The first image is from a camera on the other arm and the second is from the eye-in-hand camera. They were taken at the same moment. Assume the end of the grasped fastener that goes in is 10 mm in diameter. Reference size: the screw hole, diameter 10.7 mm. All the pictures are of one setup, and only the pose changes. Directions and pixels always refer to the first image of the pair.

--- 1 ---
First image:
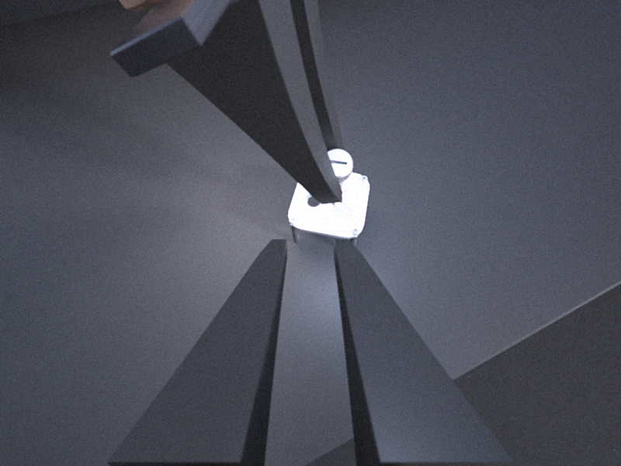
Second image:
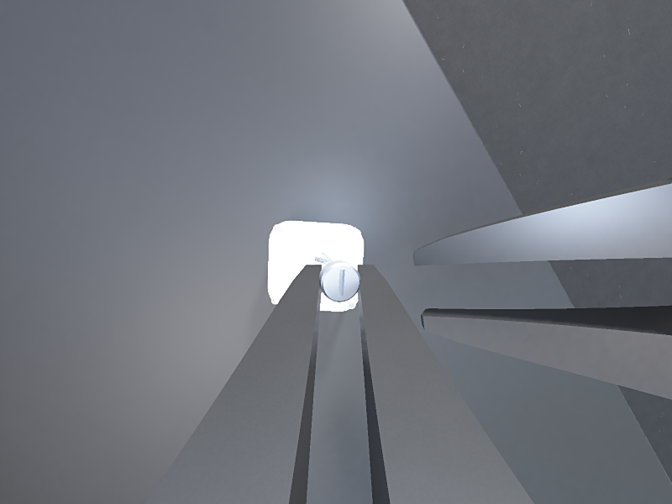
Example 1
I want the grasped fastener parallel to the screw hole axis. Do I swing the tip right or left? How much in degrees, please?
left, 3 degrees

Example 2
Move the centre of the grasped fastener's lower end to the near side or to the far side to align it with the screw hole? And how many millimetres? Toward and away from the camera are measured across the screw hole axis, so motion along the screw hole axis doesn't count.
far side, 4.1 mm
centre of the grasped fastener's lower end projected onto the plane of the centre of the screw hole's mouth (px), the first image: (336, 204)

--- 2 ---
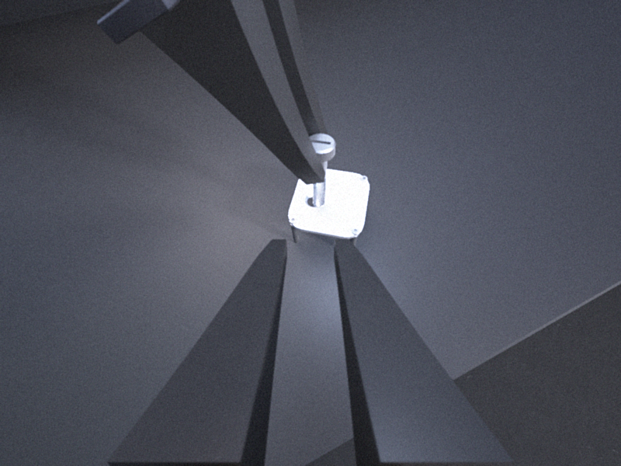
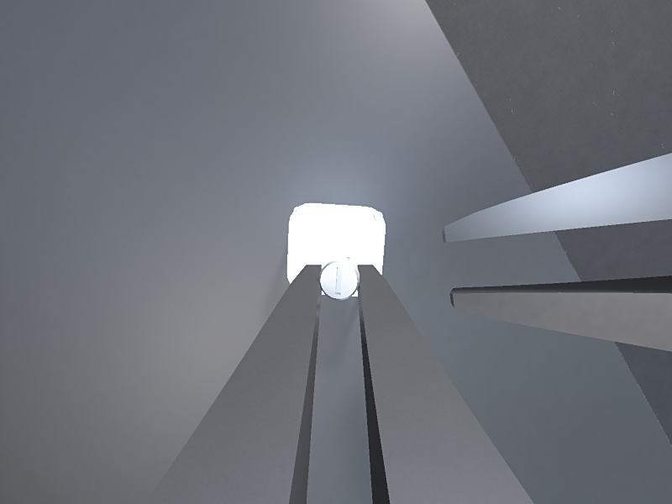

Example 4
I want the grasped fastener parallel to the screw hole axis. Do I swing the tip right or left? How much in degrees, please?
right, 1 degree

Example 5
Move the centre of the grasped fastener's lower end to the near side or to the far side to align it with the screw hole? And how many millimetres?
far side, 4.5 mm
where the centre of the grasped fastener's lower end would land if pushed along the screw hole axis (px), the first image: (318, 204)

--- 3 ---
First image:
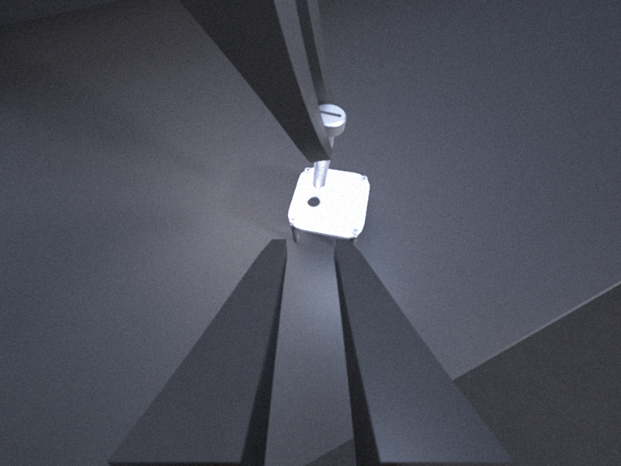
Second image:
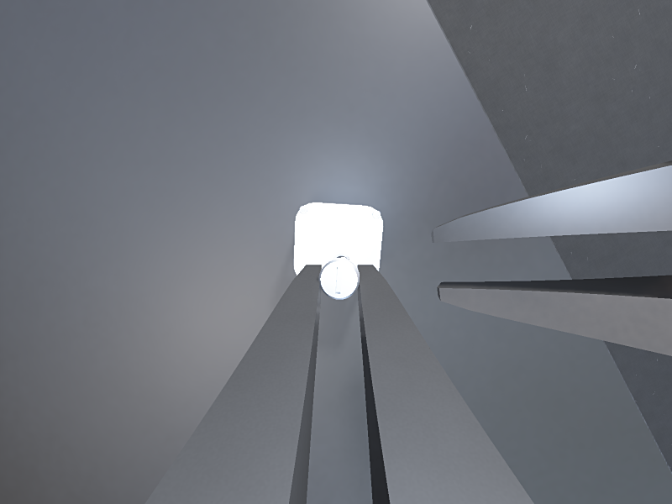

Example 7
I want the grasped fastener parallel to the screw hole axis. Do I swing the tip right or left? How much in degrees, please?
right, 6 degrees

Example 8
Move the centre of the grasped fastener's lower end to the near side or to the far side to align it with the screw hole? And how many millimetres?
far side, 2.9 mm
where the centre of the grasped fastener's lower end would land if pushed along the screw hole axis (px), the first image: (318, 203)
